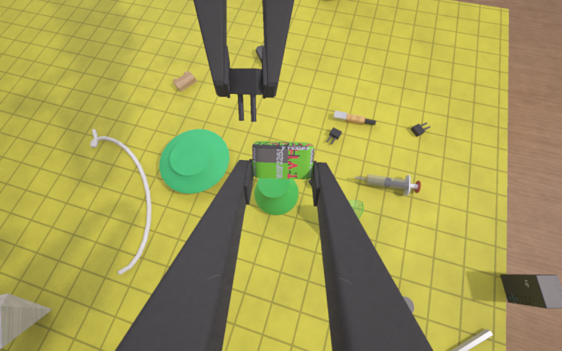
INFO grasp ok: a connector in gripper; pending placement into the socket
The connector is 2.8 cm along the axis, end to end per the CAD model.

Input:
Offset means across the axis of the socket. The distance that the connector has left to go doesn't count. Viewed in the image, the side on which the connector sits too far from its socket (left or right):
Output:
Left
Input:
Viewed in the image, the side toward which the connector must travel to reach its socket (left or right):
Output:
Right
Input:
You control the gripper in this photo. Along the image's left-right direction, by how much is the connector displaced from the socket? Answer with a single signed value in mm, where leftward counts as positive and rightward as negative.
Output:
+24.9 mm
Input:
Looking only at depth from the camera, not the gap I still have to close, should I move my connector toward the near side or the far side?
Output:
Toward the near side.
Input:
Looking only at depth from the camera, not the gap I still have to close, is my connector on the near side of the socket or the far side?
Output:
It's on the far side.
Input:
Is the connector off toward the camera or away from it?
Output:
away
